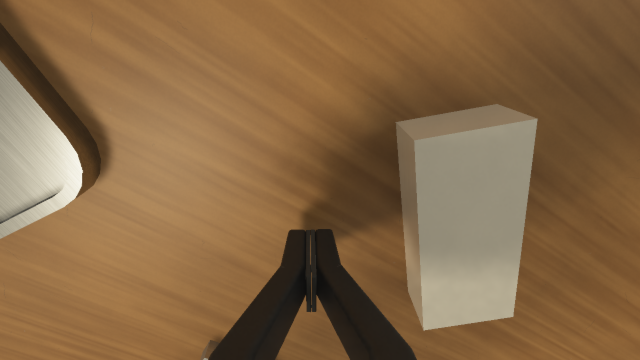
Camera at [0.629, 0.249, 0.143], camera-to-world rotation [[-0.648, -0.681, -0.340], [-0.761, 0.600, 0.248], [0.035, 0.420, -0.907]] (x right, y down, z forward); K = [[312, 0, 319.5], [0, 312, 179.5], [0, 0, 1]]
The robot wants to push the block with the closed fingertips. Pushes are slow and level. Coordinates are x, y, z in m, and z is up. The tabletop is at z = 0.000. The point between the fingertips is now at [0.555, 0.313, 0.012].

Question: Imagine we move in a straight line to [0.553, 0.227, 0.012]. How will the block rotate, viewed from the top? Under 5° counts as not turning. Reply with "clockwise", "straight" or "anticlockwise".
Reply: clockwise

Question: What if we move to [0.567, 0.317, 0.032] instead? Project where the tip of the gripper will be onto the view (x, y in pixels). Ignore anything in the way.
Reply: [286, 261]
